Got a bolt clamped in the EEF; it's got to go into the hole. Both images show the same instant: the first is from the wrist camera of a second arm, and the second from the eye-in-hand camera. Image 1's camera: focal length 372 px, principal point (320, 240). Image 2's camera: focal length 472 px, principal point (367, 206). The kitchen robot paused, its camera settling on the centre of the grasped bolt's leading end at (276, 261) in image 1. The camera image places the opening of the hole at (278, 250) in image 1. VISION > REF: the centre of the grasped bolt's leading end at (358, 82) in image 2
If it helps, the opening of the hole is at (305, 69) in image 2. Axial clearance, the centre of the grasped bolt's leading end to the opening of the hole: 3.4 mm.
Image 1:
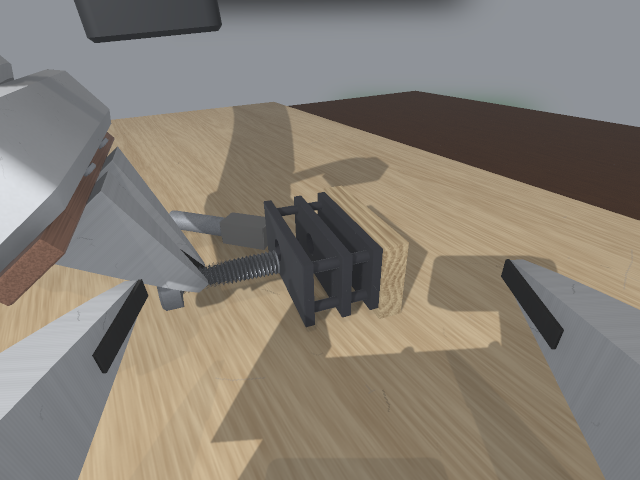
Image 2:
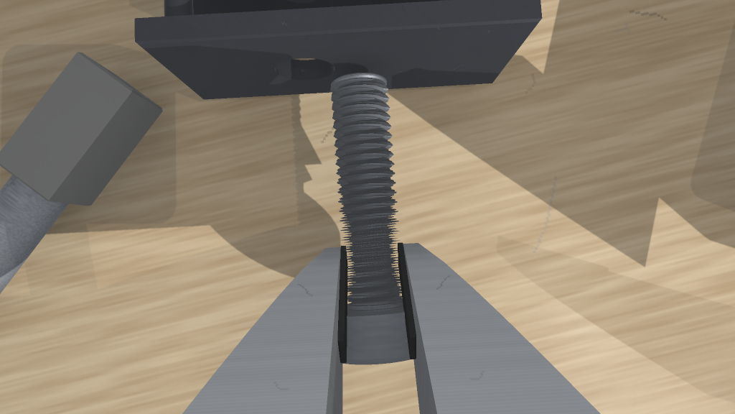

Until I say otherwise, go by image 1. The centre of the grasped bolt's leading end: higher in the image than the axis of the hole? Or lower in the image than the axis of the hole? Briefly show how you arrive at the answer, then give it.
Tip at (276, 261), hole at (278, 250)
Gap along the axis ≈ 3.4 mm
Pushed straight in, it lands at (283, 260)
Its miss has a component of 11.1 px toward the bottom of the picture
Scale that way ≈ 1.99 px/mm
Offset = 11.1 / 1.99 = 5.6 mm
=> lower

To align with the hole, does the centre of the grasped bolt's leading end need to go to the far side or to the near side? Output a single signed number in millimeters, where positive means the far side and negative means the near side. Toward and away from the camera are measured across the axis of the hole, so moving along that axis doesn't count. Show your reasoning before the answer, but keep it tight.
Image 1: tip at (276, 261), hole at (278, 250)
Image 2: tip at (358, 82), hole at (305, 69)
Let g be the gap along the axis, d the offset away from image 1's camera, and s the offset downward in image 1
s ≈ 5.6 mm
In image 1 it looks 1.6 mm out along the axis: 0.98 g + 0.19 d = 1.6
In image 2 it looks 10.7 mm across the axis (right is positive): -0.77 d + 0.63 s = 10.7
Solving: g = 3.4 mm, d = -9.3 mm
=> 9.3

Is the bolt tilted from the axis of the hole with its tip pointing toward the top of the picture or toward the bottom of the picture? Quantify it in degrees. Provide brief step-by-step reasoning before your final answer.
Tip at (276, 261)
30 mm back along its center line: (214, 274)
If it were straight, that would be at (214, 275)
The difference has a component of 0.2 px toward the top of the picture
At about 2.16 px/mm, that's 0.2 / 2.16 = 0.1 mm
Its tail end leans asin(0.1 / 30) = 0° that way
=> 0 degrees

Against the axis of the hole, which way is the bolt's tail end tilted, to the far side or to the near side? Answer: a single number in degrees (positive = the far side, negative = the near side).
-2
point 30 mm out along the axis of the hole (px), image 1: (218, 262)
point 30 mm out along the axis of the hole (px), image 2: (311, 215)
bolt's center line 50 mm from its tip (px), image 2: (377, 331)
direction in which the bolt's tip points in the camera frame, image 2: [-0.08, -0.99, 0.09]
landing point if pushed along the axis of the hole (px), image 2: (357, 66)

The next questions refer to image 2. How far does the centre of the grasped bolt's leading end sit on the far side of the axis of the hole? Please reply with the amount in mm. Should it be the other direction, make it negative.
-1.0

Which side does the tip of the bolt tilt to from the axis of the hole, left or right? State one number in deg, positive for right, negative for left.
-1
